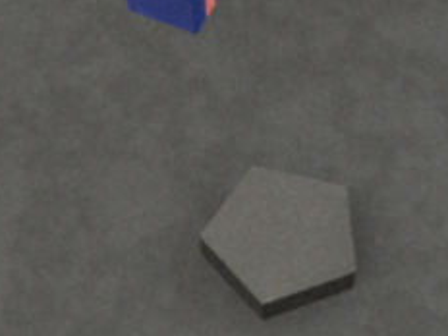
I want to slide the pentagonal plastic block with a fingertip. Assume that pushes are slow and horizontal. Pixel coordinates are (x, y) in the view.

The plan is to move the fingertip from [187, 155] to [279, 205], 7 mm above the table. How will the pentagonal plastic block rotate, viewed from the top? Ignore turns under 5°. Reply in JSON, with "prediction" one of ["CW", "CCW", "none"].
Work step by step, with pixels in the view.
In the view, it goes mostly right.
The center of mass is at [282, 240].
The push's line passes above the center of mass.
Pushing right, above the center of mass, turns it clockwise.
Answer: {"prediction": "CW"}
